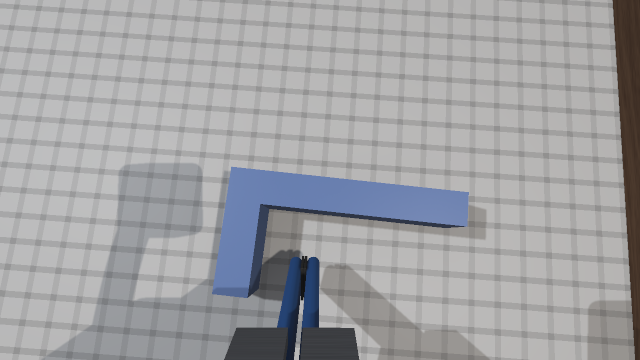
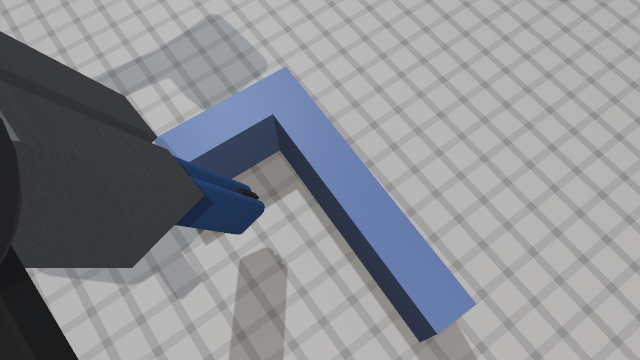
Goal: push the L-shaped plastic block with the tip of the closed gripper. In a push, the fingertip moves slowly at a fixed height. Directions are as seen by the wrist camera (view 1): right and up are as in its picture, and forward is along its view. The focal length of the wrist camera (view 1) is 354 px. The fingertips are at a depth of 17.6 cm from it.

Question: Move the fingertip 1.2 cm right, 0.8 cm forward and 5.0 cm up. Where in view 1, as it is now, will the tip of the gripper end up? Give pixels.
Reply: (329, 169)

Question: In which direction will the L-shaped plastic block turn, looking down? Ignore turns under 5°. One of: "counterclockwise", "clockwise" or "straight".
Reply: straight

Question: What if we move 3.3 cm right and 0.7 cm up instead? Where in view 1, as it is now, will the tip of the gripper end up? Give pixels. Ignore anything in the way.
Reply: (371, 256)

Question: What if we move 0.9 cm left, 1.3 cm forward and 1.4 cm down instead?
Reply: (288, 291)

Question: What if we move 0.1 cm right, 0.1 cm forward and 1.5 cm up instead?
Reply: (306, 239)

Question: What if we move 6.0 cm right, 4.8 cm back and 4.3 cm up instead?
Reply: (465, 186)

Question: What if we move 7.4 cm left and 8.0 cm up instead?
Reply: (156, 111)
